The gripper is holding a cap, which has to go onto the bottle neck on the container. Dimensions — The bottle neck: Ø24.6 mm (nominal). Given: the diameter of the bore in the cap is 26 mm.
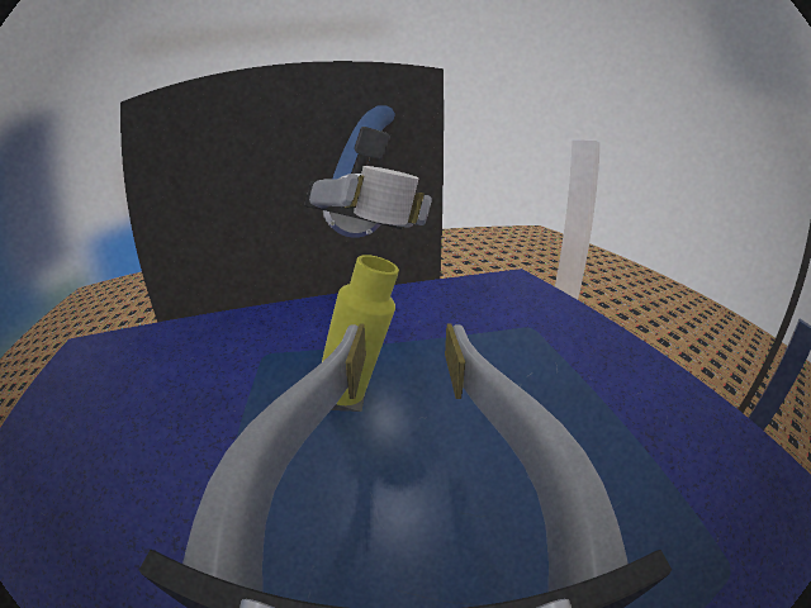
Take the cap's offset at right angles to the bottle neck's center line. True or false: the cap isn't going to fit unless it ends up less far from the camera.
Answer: True

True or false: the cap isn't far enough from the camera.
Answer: False

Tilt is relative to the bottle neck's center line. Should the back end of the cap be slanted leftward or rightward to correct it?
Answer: It should be slanted rightward.

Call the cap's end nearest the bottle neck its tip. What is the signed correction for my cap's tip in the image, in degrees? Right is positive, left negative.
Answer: -5°

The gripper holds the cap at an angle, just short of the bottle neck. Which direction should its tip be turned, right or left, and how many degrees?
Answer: Left, 5 degrees

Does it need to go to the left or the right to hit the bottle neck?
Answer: right

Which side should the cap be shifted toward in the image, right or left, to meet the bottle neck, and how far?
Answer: Right, 6.7 mm
